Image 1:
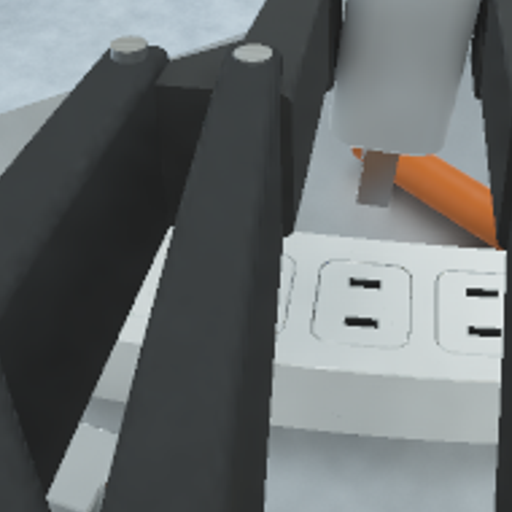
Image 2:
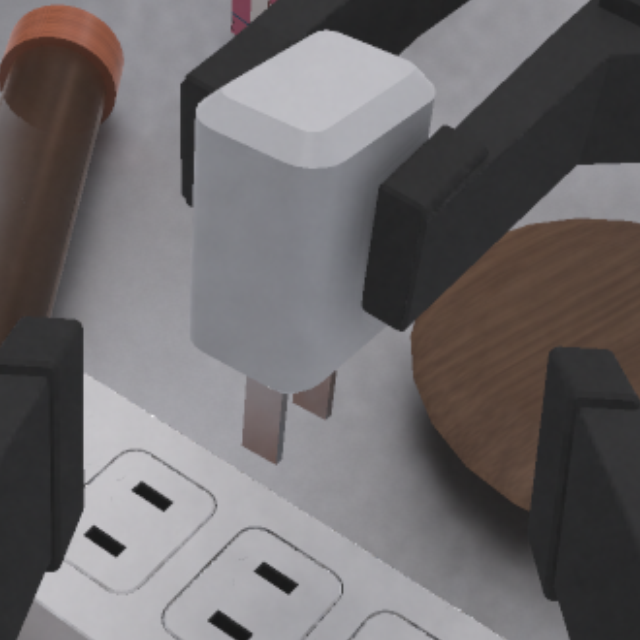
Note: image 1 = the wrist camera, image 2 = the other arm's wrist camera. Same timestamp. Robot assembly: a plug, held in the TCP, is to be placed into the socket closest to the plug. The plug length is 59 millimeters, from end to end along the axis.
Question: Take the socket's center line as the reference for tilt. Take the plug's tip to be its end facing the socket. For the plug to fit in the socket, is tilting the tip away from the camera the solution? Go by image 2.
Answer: Yes
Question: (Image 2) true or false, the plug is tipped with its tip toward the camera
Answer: true
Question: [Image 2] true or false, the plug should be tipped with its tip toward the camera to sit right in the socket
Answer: false
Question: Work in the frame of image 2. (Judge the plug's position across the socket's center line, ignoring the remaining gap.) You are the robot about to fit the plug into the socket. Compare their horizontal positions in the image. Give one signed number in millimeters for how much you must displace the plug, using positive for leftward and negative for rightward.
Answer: +2.9 mm
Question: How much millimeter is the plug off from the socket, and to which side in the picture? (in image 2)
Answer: 2.9 mm to the right
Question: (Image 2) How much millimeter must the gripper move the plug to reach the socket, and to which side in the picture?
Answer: 2.9 mm to the left
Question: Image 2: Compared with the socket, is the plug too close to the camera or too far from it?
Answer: Too far
